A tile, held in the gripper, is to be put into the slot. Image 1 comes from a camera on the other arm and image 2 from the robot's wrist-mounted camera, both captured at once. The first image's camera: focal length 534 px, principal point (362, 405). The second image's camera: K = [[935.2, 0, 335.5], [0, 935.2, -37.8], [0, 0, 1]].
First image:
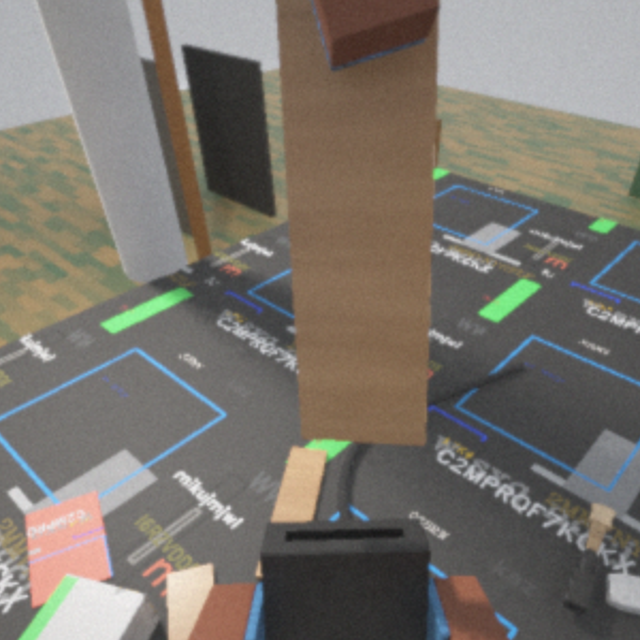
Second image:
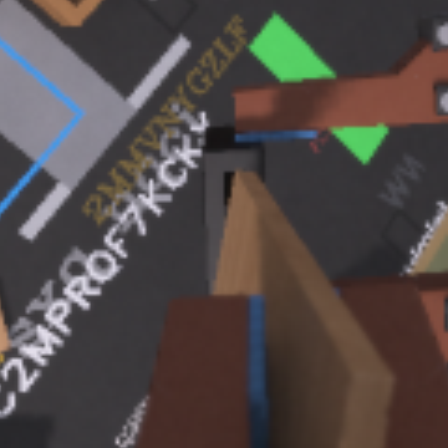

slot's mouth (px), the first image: (345, 534)
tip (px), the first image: (363, 438)
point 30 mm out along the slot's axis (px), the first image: (343, 394)
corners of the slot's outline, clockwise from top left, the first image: (286, 530), (402, 527), (405, 537), (284, 541)
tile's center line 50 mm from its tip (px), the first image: (359, 161)
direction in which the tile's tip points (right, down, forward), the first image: [0.01, 0.93, 0.36]
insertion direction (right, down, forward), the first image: [0.00, 0.96, 0.28]
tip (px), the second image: (233, 235)
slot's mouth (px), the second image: (236, 230)
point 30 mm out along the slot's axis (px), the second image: (239, 269)
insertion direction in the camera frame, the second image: [-0.12, 0.05, 0.99]
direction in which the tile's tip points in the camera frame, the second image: [-0.21, 0.03, 0.98]
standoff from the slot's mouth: 20.7 mm
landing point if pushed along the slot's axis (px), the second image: (232, 212)
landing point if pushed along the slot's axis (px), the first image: (363, 532)
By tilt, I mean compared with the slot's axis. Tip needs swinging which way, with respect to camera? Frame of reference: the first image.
Toward the camera.
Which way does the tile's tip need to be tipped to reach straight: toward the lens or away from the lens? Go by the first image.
Toward the lens, by 5°.
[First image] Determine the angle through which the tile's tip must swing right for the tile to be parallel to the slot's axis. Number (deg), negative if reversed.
-1
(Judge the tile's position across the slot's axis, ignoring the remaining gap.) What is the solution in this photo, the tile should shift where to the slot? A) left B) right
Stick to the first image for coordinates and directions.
A
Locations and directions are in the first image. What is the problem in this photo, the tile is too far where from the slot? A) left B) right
B
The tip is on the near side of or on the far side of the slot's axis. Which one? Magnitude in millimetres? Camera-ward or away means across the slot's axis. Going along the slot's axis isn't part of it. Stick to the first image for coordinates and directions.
far side, 0.8 mm
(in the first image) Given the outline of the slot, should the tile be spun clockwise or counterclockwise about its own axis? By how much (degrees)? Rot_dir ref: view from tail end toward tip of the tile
counterclockwise, 12°
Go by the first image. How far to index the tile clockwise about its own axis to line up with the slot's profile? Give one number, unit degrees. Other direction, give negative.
-12
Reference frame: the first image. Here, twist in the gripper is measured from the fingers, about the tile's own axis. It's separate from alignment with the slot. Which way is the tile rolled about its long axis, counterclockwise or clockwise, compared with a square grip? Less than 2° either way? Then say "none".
clockwise
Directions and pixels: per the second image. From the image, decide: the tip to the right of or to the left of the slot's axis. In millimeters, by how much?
left, 0.8 mm
